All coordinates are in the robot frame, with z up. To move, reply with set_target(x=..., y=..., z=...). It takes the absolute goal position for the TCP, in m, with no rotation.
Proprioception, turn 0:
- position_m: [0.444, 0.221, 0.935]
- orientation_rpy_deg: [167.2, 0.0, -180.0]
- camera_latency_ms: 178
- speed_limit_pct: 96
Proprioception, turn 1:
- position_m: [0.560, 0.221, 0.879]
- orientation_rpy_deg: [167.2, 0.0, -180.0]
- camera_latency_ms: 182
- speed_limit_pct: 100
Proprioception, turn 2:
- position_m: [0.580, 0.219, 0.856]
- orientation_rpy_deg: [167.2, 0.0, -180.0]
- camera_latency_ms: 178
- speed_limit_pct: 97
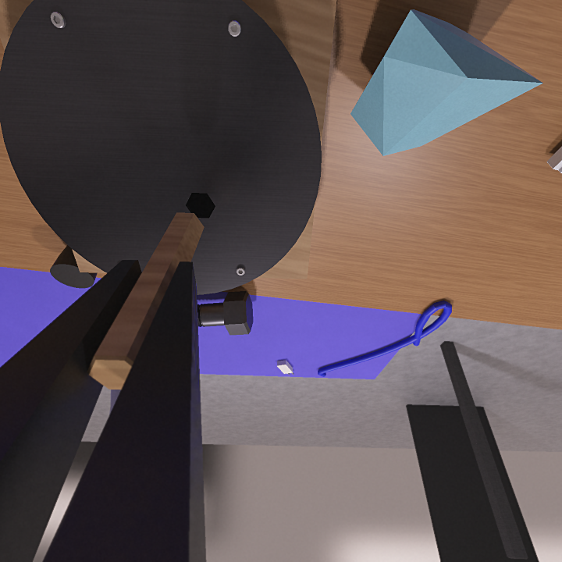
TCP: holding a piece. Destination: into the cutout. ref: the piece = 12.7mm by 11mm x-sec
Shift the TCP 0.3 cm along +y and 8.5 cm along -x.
set_target(x=0.495, y=0.222, z=0.856)
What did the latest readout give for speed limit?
97%
